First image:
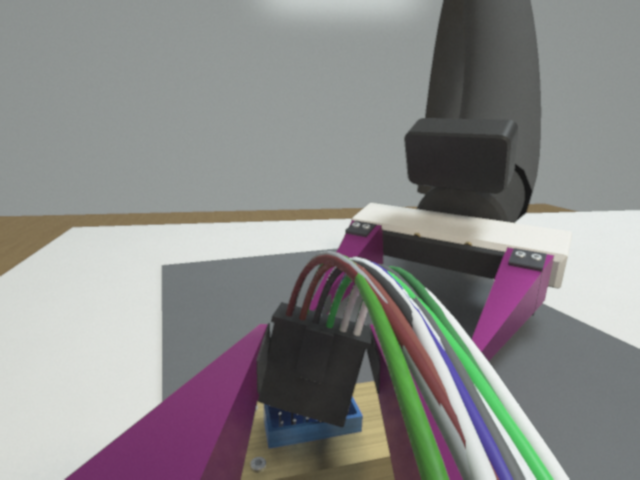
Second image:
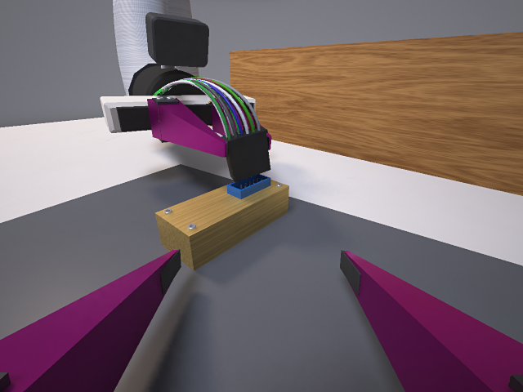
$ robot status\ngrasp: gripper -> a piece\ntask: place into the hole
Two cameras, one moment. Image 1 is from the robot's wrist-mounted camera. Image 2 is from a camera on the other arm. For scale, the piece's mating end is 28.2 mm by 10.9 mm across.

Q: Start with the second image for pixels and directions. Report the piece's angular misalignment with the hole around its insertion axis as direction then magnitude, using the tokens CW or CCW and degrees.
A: CW 24
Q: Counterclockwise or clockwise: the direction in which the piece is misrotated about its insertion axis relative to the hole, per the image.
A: clockwise
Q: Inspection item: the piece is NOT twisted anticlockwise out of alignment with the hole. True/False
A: True
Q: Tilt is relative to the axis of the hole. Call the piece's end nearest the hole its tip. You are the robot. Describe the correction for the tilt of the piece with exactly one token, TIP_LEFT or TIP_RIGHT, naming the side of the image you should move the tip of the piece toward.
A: TIP_LEFT
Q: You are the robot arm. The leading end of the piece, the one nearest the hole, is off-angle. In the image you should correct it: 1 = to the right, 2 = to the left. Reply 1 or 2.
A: 2
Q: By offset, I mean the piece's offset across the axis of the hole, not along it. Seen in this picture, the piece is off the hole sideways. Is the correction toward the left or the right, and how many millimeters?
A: Toward the left, 0.8 mm
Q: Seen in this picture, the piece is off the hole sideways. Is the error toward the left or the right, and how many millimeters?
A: Toward the right, 0.8 mm
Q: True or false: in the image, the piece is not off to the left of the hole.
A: True
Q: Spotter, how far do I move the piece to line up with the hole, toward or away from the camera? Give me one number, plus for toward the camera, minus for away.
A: +4.5 mm
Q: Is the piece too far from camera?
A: Yes
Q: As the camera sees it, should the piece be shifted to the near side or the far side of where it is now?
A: the near side
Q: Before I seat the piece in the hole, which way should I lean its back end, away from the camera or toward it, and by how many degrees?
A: Away from the camera, by 8 degrees.
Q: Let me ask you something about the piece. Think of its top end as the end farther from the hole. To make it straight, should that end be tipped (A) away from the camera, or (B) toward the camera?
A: A
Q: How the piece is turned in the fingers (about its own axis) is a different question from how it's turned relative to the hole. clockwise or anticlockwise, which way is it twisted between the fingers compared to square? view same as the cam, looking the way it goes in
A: clockwise
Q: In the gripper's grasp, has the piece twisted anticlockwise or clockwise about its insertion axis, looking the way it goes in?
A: Clockwise
